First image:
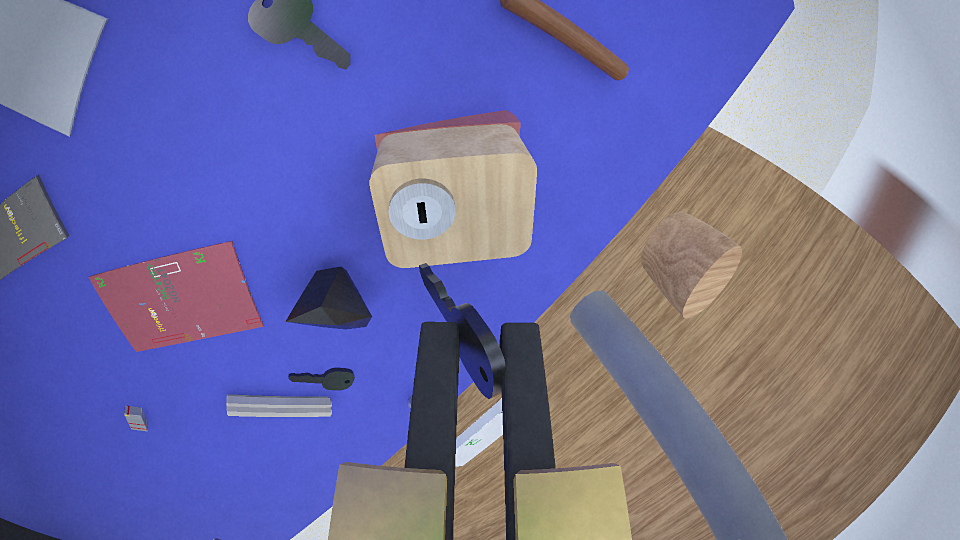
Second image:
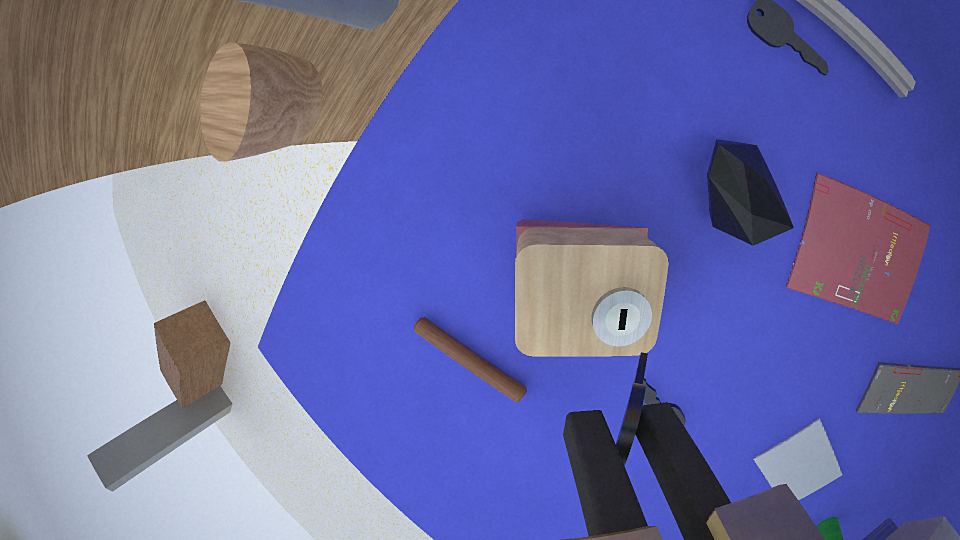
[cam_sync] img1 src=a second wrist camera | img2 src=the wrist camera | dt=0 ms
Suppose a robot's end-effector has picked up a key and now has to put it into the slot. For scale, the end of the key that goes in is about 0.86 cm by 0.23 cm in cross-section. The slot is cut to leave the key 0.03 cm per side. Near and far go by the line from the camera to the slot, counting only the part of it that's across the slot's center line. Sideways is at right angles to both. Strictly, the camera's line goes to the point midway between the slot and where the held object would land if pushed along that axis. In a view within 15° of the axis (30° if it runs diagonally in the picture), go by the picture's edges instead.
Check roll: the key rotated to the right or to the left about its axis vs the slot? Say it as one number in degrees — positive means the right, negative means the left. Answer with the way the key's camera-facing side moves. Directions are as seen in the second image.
2
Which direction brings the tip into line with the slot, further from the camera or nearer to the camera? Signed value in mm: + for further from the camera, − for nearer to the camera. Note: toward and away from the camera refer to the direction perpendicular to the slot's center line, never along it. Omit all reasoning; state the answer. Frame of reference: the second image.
0.1
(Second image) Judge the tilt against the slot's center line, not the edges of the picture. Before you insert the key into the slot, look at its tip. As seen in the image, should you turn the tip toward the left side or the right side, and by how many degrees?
The left side, 18 degrees
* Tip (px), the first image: (422, 267)
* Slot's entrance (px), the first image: (422, 212)
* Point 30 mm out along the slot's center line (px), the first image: (422, 267)
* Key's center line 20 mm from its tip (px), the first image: (450, 311)
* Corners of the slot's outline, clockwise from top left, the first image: (416, 202), (424, 201), (427, 222), (419, 223)
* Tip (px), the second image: (642, 359)
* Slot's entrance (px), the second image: (622, 319)
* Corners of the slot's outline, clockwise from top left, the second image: (620, 308), (627, 308), (625, 329), (618, 329)
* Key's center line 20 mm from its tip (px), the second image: (635, 395)
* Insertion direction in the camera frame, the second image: [0.13, -0.32, 0.94]
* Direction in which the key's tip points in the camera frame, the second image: [0.47, -0.30, 0.83]
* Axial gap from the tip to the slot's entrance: 29.8 mm
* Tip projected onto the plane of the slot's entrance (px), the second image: (622, 319)
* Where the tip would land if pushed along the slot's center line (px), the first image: (422, 213)
